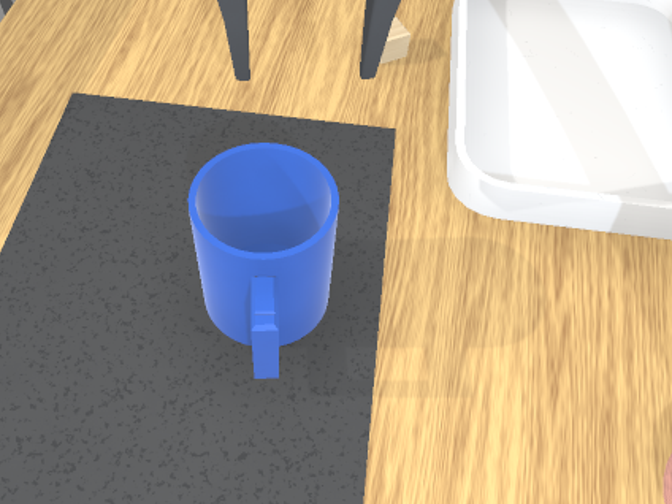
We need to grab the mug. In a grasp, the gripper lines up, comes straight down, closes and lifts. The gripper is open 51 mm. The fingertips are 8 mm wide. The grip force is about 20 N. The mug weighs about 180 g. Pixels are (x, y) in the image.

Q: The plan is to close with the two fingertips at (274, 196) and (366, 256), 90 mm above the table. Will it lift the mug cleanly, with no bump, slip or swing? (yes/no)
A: no
